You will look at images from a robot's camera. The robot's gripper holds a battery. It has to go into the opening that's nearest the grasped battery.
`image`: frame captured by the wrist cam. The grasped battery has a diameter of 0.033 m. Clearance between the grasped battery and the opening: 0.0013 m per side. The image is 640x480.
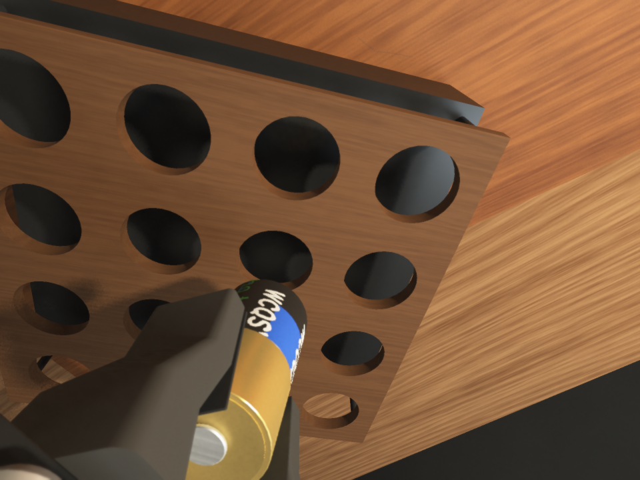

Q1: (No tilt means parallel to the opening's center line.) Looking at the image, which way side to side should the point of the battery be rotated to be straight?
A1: Left
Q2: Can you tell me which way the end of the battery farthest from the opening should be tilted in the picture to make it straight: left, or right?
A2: Right
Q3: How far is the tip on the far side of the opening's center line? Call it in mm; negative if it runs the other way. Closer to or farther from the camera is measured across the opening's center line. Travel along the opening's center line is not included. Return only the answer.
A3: -0.1
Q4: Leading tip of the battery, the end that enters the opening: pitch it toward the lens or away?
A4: Toward the lens
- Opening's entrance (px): (274, 263)
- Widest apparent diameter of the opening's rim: 76 px
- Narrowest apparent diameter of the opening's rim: 62 px
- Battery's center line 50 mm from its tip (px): (220, 410)
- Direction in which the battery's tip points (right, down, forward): [0.10, -0.28, 0.95]
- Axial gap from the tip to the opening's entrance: 36.8 mm
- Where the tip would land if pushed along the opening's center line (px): (273, 262)
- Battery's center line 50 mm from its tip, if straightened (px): (245, 444)
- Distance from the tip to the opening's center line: 0.6 mm
